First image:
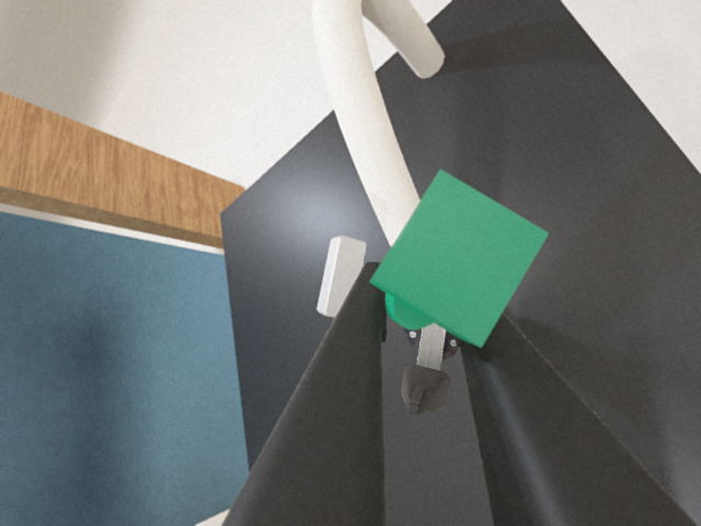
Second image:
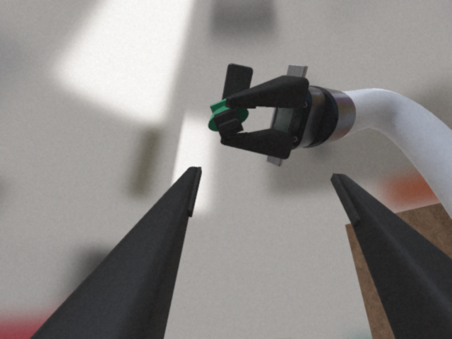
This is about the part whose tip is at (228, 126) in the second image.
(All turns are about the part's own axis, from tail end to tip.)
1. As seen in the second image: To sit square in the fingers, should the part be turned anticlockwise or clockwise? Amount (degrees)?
29.4° clockwise

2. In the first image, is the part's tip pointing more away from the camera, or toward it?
Away

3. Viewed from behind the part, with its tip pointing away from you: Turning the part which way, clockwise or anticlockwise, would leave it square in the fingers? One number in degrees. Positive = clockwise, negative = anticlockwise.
-29.4
